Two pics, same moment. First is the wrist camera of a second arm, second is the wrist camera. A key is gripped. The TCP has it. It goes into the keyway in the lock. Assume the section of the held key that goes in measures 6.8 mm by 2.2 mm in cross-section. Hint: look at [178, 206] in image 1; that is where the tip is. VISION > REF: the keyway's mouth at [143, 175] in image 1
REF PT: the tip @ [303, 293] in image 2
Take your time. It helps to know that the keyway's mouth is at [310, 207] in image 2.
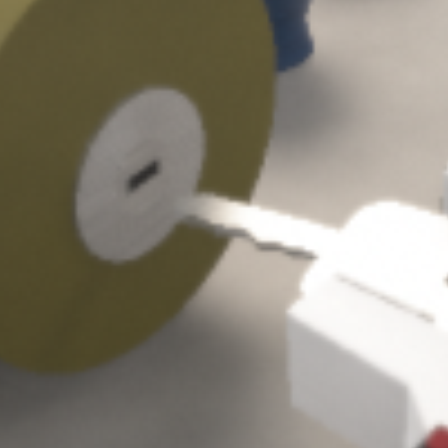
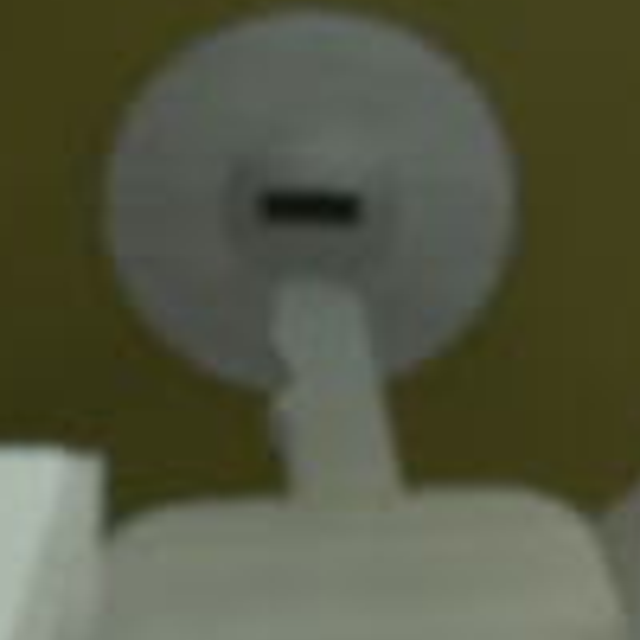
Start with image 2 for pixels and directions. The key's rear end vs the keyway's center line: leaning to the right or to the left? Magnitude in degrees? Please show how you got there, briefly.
Tip at [303, 293]
30 mm back along its center line: [345, 545]
If it were straight, that would be at [271, 549]
The difference has a component of 73.0 px to the right
At about 18.64 px/mm, that's 73.0 / 18.64 = 3.9 mm
Its rear end leans asin(3.9 / 30) = 7° that way, so its tip points to the left
Final answer: right, 7°
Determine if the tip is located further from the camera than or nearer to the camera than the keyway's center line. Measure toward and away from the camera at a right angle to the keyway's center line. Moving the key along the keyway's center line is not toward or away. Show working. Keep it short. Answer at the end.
Image 2: tip at [303, 293], keyway at [310, 207]
Image 1: tip at [178, 206], keyway at [143, 175]
Let g be the gap along the axis, d the offset away from image 2's camera, and s the offset to the right in image 2
s ≈ 0.3 mm
In image 2 it looks 5.7 mm out along the axis: 0.41 g + 0.91 d = 5.7
In image 1 it looks 6.8 mm out along the axis: 0.8 g + 0.4 d + 0.44 s = 6.8
Solving: g = 6.7 mm, d = 3.2 mm
Final answer: further
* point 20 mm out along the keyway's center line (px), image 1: [242, 217]
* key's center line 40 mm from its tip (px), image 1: [405, 273]
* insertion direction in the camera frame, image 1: [-0.87, -0.33, 0.37]
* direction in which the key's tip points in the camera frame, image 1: [-0.92, -0.26, 0.28]
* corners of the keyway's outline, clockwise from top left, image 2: [259, 187], [363, 191], [361, 226], [257, 223]
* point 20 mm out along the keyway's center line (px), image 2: [292, 342]
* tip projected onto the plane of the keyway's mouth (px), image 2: [309, 250]
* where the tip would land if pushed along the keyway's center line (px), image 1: [146, 192]
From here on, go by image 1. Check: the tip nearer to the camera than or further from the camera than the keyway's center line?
further
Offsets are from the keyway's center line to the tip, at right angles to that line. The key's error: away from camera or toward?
Away from the camera.
